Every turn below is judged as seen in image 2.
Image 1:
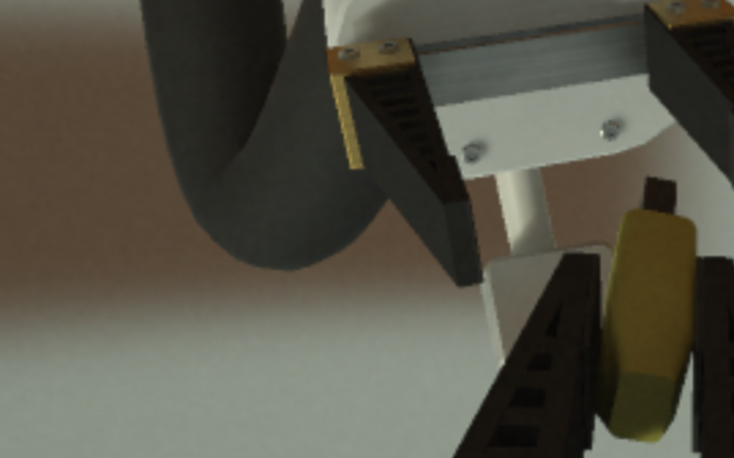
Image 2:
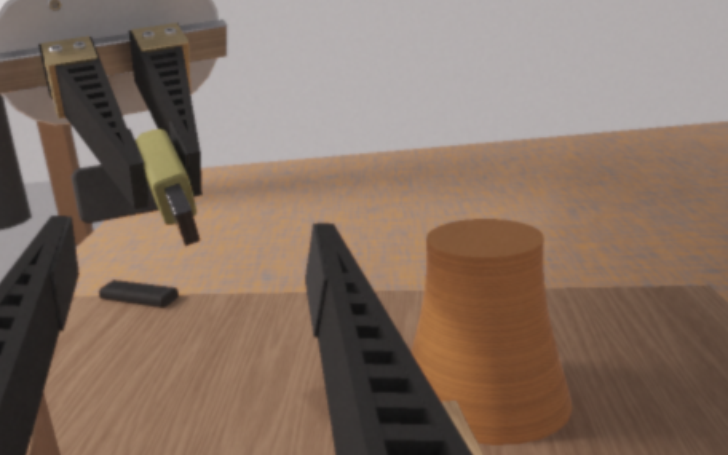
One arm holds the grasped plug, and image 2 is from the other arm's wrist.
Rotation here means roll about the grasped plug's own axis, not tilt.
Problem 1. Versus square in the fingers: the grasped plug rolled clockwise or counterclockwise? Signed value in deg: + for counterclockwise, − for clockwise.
10
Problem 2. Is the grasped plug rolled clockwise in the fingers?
no
